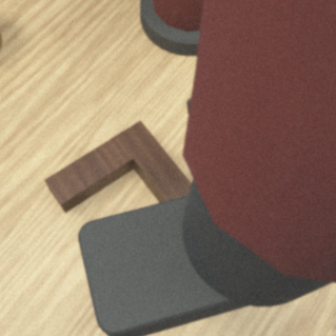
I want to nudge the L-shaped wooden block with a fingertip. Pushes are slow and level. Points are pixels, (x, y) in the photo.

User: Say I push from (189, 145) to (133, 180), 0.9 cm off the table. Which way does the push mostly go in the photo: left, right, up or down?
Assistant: left

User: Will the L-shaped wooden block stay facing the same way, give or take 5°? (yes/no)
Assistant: yes
